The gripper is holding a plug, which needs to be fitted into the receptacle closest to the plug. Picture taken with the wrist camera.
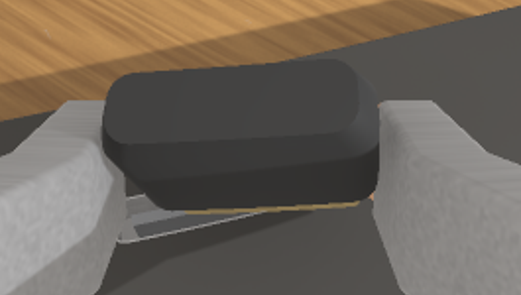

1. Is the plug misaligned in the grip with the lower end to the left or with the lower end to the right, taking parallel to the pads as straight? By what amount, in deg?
right, 9°
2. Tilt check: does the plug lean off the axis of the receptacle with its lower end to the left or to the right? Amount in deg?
right, 9°
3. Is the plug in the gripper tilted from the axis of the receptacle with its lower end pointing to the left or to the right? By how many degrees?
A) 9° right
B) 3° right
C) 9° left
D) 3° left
A
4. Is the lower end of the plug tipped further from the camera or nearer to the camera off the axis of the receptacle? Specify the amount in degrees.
further, 1°
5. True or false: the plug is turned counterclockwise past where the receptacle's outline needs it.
False
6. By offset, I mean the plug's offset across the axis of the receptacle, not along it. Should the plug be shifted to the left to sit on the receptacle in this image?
Yes
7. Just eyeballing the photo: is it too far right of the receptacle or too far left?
It's too far right.
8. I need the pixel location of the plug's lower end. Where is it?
(270, 193)
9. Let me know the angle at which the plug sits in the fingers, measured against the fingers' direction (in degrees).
42°
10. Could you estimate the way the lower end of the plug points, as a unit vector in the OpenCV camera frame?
[0.16, 0.51, 0.85]
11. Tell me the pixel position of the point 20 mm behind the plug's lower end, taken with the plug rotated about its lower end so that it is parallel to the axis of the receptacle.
(273, 152)
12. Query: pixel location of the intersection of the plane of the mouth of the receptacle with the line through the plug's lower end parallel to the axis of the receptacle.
(270, 197)
